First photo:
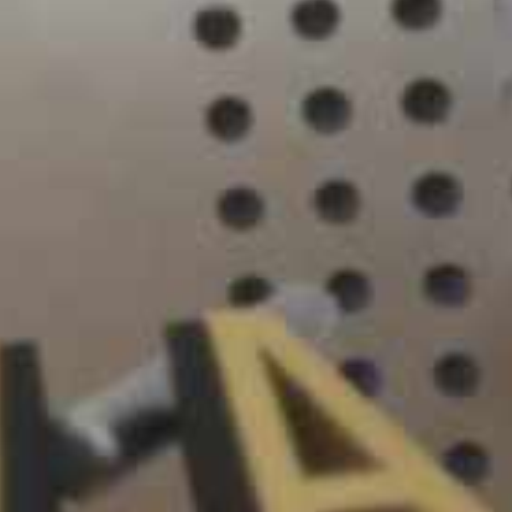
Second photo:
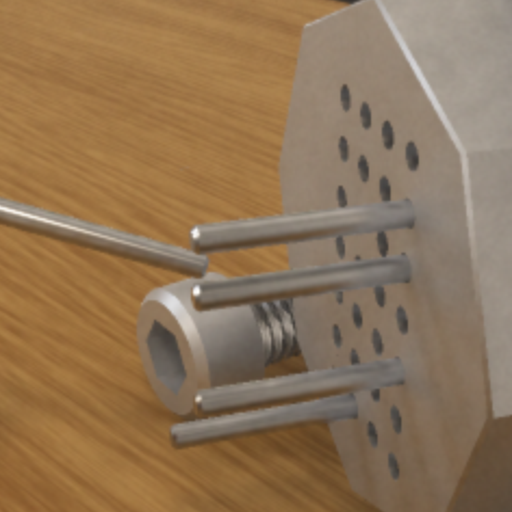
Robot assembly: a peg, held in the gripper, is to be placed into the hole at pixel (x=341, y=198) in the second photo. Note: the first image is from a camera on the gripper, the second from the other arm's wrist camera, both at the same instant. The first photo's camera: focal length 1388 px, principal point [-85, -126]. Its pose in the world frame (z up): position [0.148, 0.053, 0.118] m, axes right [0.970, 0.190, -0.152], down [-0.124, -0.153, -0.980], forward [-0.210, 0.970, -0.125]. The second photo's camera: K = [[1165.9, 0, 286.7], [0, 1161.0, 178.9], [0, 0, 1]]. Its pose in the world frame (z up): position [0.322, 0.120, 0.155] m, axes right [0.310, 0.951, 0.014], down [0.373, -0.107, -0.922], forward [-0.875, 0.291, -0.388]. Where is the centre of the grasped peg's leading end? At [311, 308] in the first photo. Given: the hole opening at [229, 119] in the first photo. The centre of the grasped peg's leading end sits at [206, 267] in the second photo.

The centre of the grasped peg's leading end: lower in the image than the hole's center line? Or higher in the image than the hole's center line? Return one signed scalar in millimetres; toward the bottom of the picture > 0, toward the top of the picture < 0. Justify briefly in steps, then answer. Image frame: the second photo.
Tip at [206, 267], hole at [341, 198]
Gap along the axis ≈ 26.0 mm
Pushed straight in, it lands at [350, 248]
Its miss has a component of 51.0 px toward the bottom of the picture
Scale that way ≈ 5.66 px/mm
Offset = 51.0 / 5.66 = 9.0 mm
Answer: 9.0

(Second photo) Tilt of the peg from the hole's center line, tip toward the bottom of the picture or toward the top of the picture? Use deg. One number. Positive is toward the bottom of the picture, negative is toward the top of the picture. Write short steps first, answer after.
Tip at [206, 267]
30 mm back along its center line: [32, 219]
If it were straight, that would be at [26, 291]
The difference has a component of 70.9 px toward the top of the picture
At about 6.09 px/mm, that's 70.9 / 6.09 = 11.6 mm
Its rear end leans asin(11.6 / 30) = 23° that way, so its tip points toward the bottom of the picture
Answer: 23

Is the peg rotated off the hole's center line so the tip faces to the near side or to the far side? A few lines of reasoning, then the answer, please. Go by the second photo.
If it were straight, the peg would be seen about 78° from end-on
It's seen about 85° from end-on
Its rear end leans 85 - 78 = 7° to the far side, so its tip points to the near side
Answer: Near side

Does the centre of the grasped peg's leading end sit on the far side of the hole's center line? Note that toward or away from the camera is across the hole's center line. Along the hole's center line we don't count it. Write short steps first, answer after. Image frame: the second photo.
The second photo: tip at [206, 267], hole at [341, 198]
The first photo: tip at [311, 308], hole at [229, 119]
Let g be the gap along the axis, d the offset away from the second photo's camera, and s the offset downward in the second photo
s ≈ 9.0 mm
In the second photo it looks 24.1 mm out along the axis: 0.94 g + 0.33 d - 0.01 s = 24.1
In the first photo it looks 5.2 mm across the axis (right is positive): -0.88 d + 0.48 s = 5.2
Solving: g = 26.1 mm, d = -1.0 mm
Answer: No

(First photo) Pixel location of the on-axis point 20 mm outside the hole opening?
[235, 195]

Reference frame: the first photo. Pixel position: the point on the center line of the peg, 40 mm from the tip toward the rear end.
[138, 420]

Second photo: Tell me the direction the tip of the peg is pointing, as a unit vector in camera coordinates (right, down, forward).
[0.95, 0.28, 0.14]

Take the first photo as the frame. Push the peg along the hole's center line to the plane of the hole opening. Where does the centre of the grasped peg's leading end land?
[288, 188]
